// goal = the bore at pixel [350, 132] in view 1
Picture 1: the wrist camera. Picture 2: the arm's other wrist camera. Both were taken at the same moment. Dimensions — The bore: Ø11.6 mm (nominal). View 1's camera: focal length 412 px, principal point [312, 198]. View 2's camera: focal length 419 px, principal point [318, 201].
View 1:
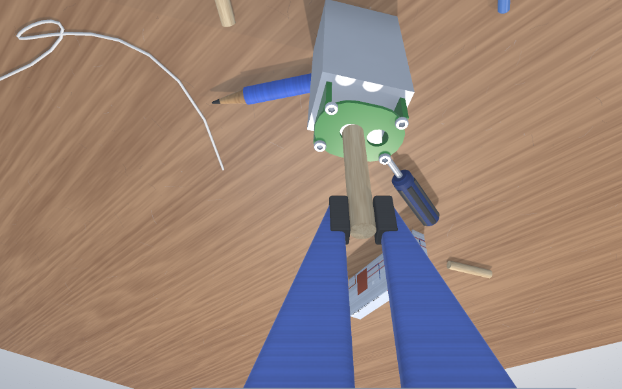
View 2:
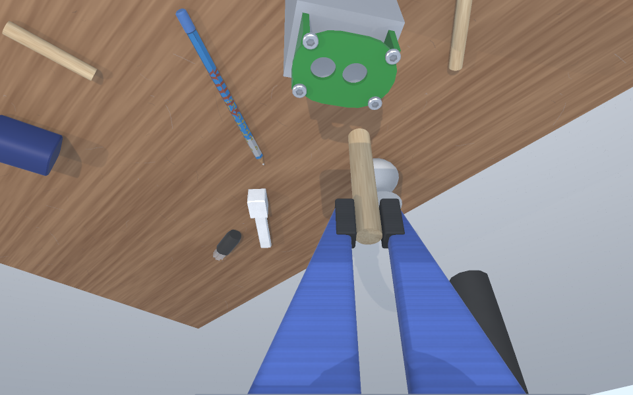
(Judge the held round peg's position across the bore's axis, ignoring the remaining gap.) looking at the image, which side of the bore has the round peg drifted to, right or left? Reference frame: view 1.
right
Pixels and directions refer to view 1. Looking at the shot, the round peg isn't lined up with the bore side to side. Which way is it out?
Right
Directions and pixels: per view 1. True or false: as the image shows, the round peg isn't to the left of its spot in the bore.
True
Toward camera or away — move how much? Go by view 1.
17.7 mm away from the camera.
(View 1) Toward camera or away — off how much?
17.7 mm toward the camera.
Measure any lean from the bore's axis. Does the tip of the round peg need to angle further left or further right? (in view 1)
Further right
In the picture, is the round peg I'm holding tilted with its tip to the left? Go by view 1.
Yes
